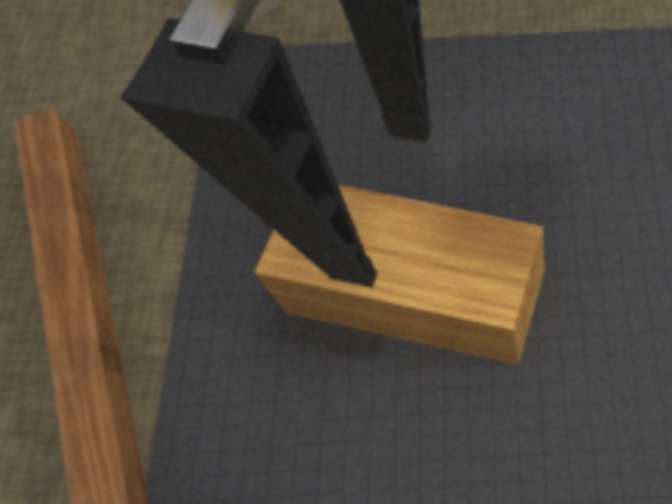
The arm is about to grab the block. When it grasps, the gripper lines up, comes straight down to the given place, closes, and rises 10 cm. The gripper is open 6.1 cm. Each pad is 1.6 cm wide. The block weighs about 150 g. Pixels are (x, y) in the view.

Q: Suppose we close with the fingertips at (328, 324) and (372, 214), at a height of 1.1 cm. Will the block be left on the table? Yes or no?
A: No
